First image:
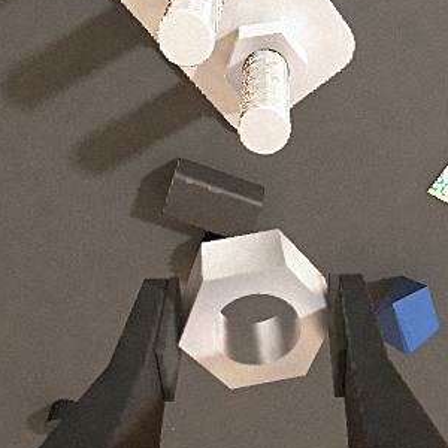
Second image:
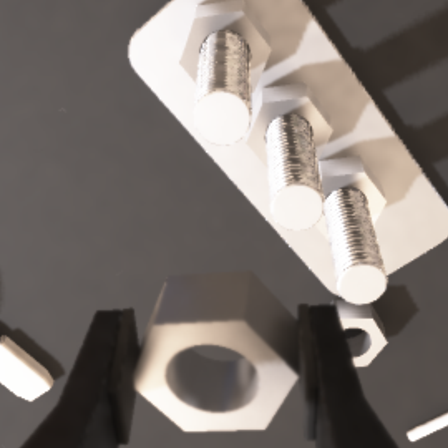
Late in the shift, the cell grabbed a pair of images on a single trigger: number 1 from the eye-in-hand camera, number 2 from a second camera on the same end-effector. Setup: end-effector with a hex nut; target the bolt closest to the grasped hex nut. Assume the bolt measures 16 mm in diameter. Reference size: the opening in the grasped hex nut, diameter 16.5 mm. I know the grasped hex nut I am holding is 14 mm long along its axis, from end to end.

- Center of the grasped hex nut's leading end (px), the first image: (251, 290)
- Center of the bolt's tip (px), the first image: (264, 131)
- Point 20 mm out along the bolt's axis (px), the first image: (263, 162)
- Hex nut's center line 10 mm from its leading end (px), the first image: (255, 319)
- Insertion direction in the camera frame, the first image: [-0.01, -0.63, 0.78]
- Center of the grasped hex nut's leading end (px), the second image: (221, 328)
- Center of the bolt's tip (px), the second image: (222, 119)
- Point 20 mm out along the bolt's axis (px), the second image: (220, 151)
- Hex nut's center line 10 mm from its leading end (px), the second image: (214, 365)
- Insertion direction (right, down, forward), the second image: [-0.01, -0.63, 0.78]
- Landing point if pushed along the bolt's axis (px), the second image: (227, 135)
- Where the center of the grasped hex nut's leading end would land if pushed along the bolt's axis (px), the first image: (259, 116)
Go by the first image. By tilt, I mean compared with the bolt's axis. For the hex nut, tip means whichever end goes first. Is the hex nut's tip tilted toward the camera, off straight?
No.
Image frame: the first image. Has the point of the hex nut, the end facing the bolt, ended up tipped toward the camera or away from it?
Away from it
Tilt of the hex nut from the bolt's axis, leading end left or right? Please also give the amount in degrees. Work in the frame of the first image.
6° left
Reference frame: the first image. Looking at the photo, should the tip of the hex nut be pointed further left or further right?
It should be pointed further right.
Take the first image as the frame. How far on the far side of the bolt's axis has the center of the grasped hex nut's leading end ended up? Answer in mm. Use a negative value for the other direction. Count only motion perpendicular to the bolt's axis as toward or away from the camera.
-4.5
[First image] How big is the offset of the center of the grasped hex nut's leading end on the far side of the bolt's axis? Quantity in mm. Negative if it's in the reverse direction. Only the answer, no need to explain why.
-4.5
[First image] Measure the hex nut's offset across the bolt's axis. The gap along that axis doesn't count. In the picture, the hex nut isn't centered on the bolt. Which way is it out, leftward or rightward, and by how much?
Leftward, 1.6 mm
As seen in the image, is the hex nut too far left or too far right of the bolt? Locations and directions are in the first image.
Too far left
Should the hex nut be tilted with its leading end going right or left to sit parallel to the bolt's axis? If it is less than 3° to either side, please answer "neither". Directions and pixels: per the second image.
Left
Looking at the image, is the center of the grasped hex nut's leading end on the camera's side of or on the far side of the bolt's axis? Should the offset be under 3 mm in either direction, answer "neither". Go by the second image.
Far side
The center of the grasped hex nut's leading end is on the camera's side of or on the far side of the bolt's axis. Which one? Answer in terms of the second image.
Far side
